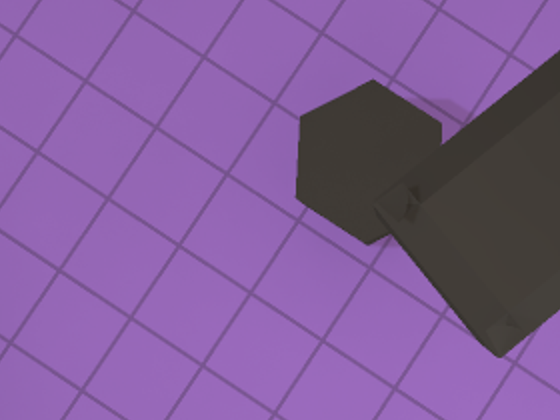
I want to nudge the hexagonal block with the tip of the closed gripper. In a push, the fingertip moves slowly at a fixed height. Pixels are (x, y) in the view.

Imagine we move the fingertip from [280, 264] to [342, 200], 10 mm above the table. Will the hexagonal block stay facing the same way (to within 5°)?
Yes
